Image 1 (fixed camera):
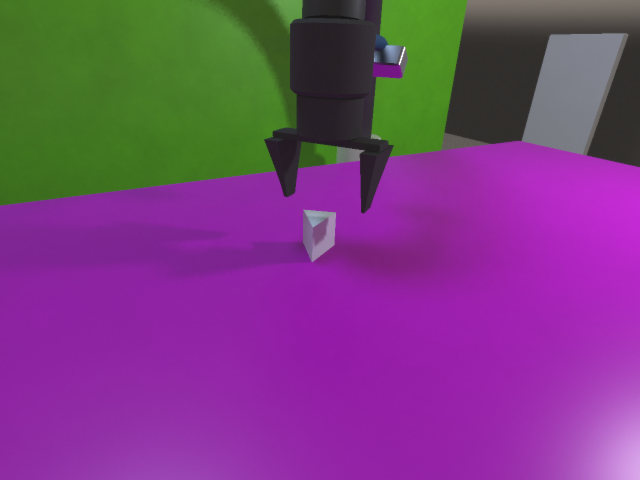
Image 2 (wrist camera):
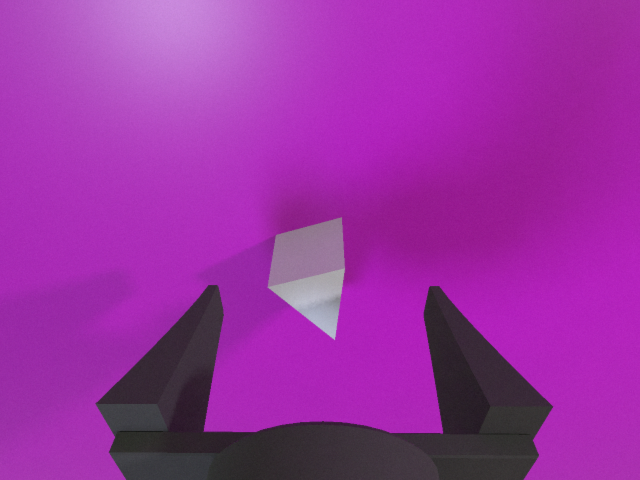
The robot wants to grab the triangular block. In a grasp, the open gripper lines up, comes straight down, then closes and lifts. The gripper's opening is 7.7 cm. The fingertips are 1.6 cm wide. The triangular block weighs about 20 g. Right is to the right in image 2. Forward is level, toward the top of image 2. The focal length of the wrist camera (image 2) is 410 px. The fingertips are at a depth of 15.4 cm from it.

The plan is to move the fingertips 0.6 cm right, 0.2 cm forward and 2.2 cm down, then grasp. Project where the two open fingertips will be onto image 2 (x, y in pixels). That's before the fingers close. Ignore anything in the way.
(244, 258) and (430, 259)

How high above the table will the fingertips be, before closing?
2.4 cm

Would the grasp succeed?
Yes
